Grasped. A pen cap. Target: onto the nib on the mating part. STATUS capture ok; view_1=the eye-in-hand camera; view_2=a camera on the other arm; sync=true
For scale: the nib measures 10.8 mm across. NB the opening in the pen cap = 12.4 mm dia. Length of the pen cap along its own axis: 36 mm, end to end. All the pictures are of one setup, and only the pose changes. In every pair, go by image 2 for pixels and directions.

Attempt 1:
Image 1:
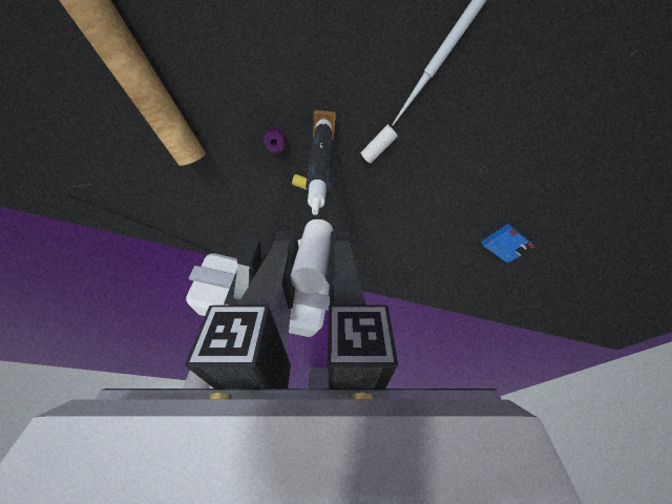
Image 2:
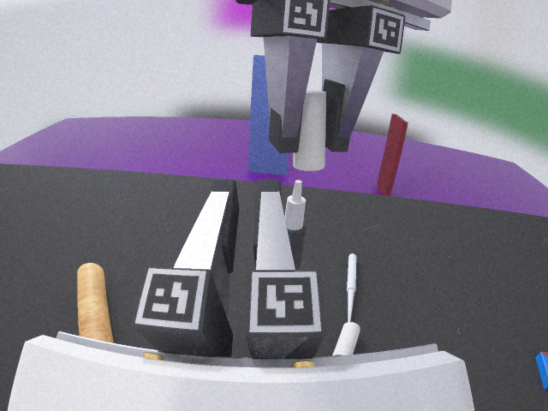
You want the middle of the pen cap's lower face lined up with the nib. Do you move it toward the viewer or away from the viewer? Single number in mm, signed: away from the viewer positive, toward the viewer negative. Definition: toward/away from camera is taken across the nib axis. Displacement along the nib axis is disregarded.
3.2

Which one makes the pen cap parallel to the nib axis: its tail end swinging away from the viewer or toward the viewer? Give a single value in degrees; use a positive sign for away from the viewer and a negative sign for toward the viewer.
-3.0

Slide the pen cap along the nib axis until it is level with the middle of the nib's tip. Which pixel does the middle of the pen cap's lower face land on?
[306, 185]

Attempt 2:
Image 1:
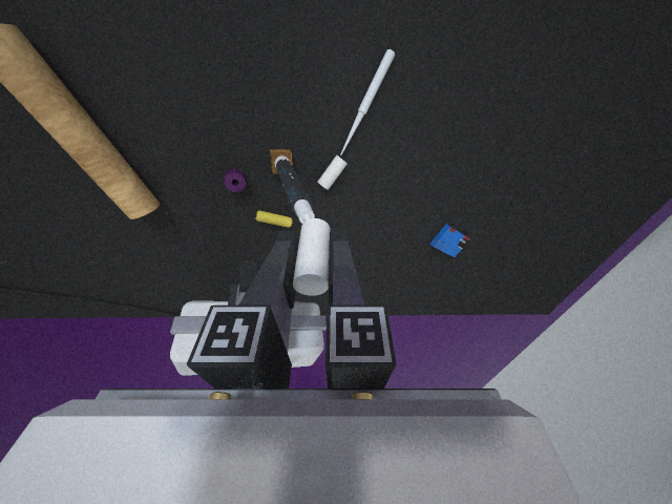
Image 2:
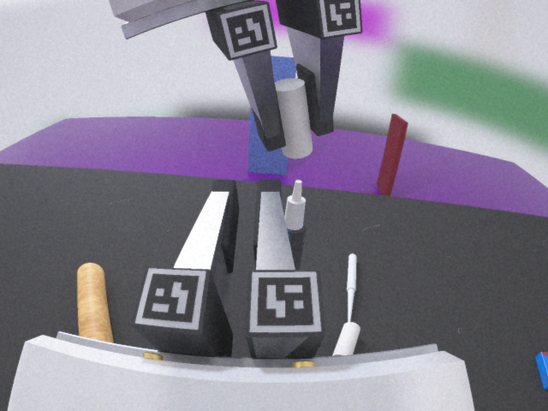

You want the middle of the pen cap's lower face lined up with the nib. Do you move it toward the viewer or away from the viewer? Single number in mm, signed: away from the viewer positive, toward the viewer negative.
-5.3

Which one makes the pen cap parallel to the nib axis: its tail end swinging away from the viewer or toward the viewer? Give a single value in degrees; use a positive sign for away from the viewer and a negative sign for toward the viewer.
16.1

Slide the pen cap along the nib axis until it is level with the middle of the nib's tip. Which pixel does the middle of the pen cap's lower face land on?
[294, 176]

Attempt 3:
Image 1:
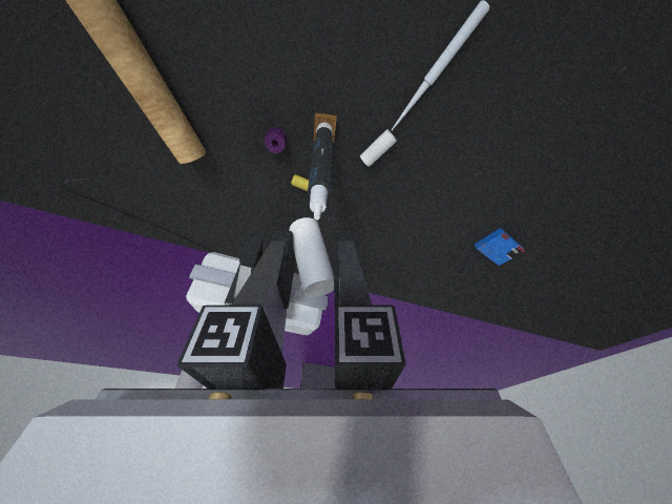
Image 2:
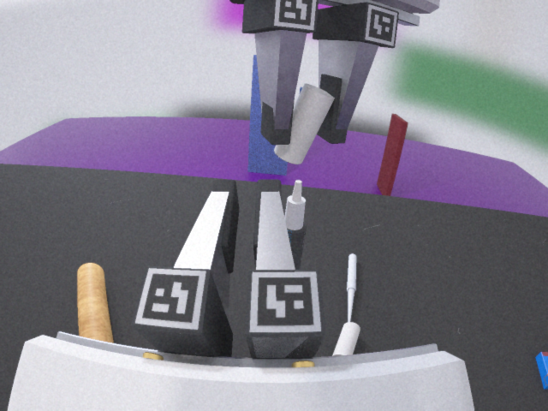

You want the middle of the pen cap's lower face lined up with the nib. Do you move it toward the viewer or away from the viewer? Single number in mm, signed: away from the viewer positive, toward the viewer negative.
-0.8

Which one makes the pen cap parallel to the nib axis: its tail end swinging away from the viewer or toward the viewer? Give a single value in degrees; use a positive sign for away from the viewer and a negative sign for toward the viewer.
2.6

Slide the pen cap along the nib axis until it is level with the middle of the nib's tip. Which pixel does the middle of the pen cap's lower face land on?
[285, 179]

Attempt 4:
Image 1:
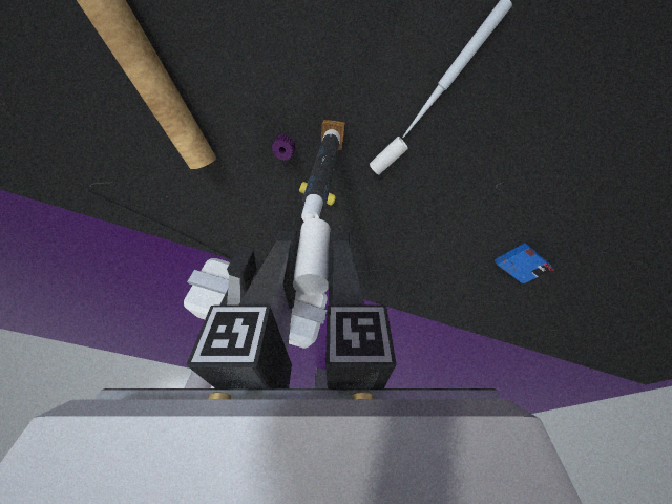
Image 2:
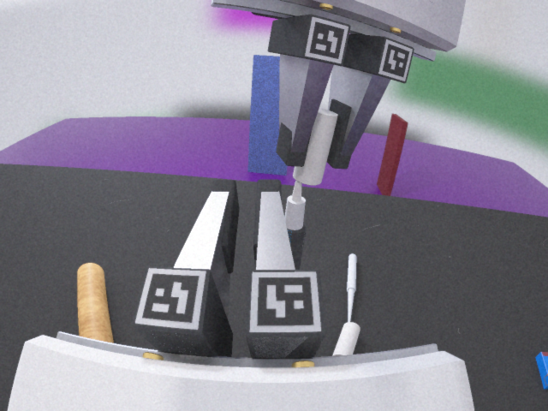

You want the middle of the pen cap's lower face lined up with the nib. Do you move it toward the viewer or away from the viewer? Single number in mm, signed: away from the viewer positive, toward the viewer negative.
-2.9

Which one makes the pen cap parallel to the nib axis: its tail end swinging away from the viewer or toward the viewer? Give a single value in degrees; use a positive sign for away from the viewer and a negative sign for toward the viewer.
-1.0

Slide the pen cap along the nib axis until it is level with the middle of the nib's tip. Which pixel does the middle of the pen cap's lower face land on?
[306, 180]

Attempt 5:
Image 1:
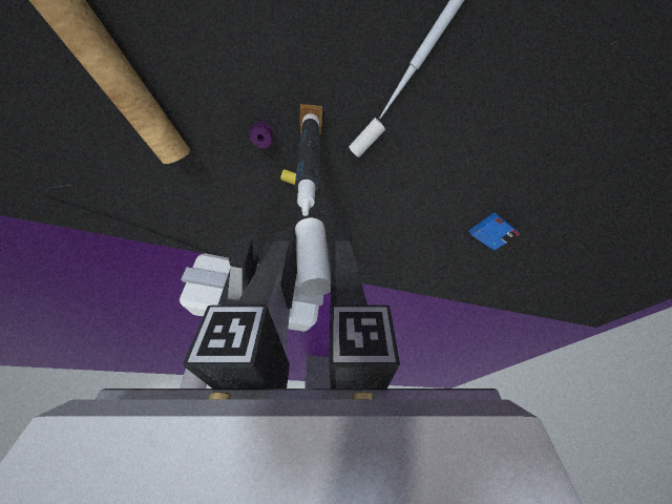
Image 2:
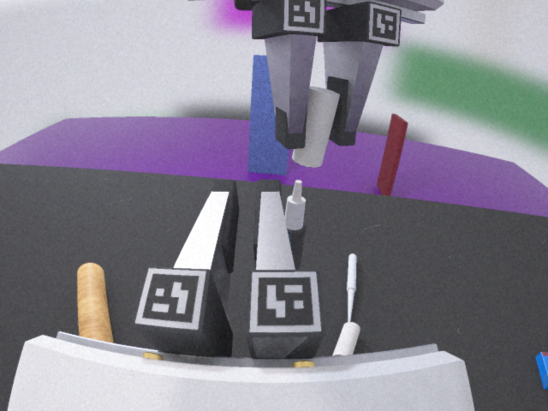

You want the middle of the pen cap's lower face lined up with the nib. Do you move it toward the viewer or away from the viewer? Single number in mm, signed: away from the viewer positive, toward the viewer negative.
-0.6

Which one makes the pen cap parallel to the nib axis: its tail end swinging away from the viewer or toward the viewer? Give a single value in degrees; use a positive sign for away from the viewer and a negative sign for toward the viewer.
1.1

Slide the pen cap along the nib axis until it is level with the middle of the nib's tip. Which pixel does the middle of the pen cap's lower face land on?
[304, 181]
